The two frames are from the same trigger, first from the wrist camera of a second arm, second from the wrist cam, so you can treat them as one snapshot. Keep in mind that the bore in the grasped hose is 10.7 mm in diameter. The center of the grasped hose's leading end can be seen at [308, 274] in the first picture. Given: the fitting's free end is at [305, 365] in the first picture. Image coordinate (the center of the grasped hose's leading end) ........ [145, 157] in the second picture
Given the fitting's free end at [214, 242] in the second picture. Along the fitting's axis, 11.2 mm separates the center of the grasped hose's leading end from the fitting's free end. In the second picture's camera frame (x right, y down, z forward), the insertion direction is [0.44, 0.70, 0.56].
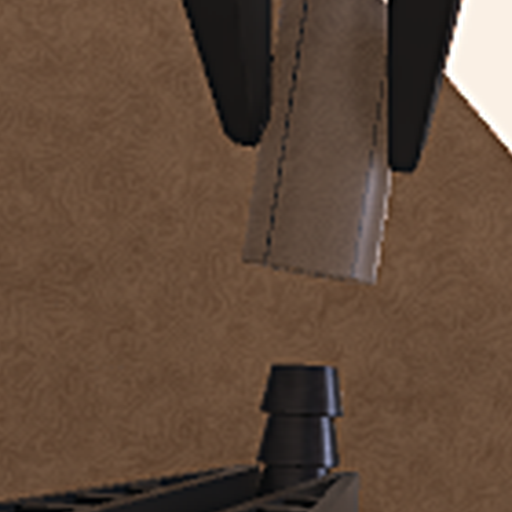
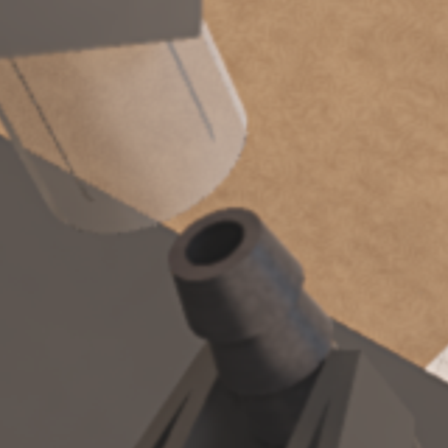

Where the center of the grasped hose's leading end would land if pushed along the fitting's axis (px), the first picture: [302, 365]
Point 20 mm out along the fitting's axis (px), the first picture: [316, 205]
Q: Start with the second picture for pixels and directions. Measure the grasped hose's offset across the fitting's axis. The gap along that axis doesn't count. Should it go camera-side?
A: No.
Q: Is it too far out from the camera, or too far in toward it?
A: Too far in toward the camera, 2 mm.
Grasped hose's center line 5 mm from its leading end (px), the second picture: [120, 108]
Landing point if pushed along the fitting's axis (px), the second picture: [206, 262]
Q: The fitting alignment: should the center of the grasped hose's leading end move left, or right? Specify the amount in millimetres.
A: Right, 1 mm
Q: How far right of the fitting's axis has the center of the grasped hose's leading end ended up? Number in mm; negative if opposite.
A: -1
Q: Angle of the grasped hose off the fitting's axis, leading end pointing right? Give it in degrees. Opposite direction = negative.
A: -3
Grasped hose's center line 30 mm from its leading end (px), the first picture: [346, 31]
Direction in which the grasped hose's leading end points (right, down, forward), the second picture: [0.38, 0.67, 0.63]
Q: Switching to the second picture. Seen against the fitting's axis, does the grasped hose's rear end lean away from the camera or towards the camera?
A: Towards
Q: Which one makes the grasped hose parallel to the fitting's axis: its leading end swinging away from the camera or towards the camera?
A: Towards
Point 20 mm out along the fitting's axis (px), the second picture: [103, 47]
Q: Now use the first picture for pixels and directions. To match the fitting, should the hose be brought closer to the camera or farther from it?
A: Farther
